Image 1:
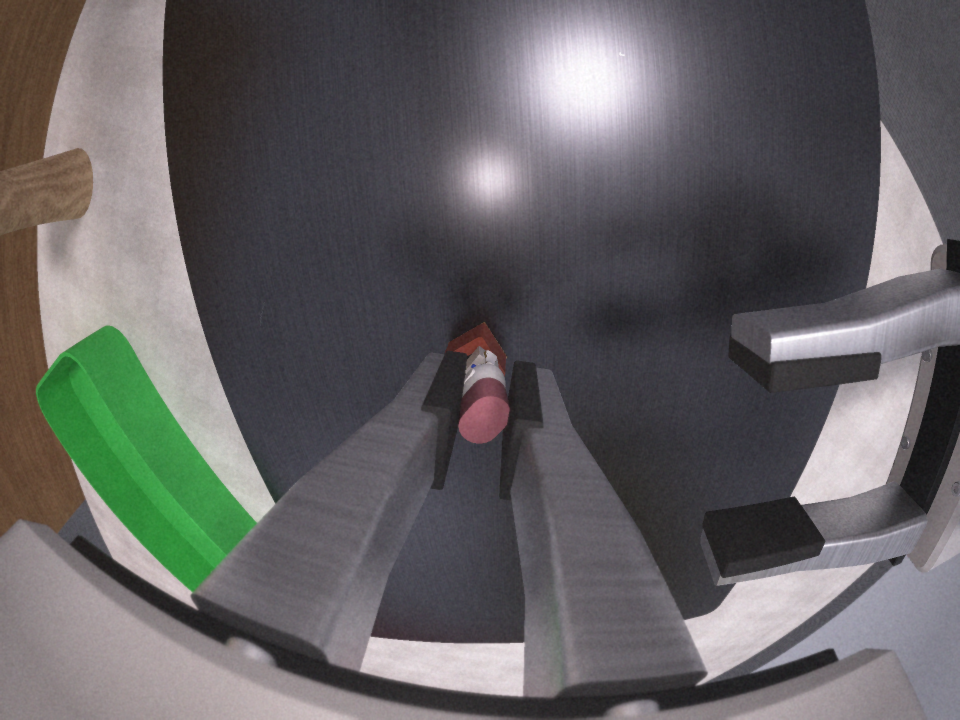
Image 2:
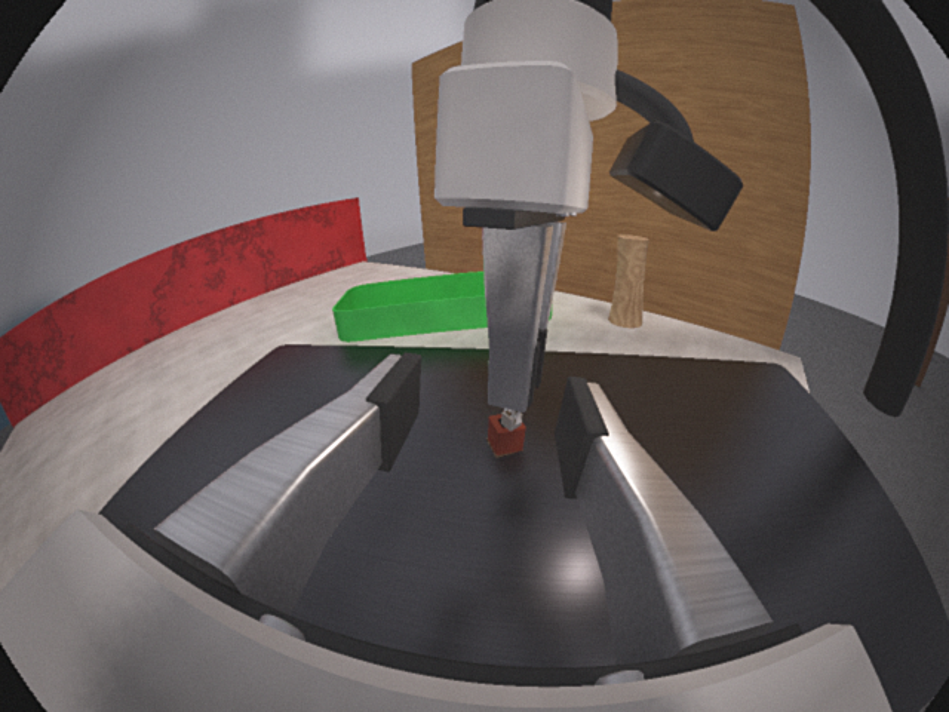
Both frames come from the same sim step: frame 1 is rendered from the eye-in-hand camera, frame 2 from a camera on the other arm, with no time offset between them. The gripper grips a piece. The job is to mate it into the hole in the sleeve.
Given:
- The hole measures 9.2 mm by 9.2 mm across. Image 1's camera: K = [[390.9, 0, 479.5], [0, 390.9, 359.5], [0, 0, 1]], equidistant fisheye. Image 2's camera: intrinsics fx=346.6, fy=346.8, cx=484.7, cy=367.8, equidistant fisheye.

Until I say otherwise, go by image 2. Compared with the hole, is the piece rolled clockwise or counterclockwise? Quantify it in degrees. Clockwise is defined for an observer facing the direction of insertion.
counterclockwise, 20°

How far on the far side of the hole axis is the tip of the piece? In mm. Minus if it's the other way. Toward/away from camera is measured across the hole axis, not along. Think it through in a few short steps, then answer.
Image 2: tip at [511, 424], hole at [507, 422]
Image 1: tip at [480, 360], hole at [473, 366]
Let g be the gap along the axis, d the offset away from image 2's camera, and s the offset to the right in image 2
s ≈ 2.5 mm
In image 2 it looks -1.2 mm out along the axis: 0.81 g + 0.59 d = -1.2
In image 1 it looks 2.0 mm across the axis (right is positive): -0.95 d - 0.32 s = 2.0
Solving: g = 0.7 mm, d = -2.9 mm
Answer: -2.9

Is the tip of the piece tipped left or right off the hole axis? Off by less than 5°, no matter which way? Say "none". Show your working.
Tip at [511, 424]
10 mm back along its center line: [512, 411]
If it were straight, that would be at [512, 410]
The difference has a component of 0.2 px left
At about 1.78 px/mm, that's 0.2 / 1.78 = 0.1 mm
Its back end leans asin(0.1 / 10) = 1° that way, so its tip points right
Answer: none

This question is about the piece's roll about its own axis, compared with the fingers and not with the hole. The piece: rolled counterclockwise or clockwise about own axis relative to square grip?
clockwise
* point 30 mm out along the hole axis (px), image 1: [463, 407]
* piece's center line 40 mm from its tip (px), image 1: [484, 418]
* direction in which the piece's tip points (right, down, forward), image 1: [-0.02, -0.37, 0.93]
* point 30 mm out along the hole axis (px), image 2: [511, 377]
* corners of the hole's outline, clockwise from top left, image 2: [497, 419], [511, 416], [517, 425], [502, 428]
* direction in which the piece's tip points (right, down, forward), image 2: [-0.02, 0.84, 0.55]
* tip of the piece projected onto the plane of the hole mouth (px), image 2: [511, 425]
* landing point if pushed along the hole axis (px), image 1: [481, 360]
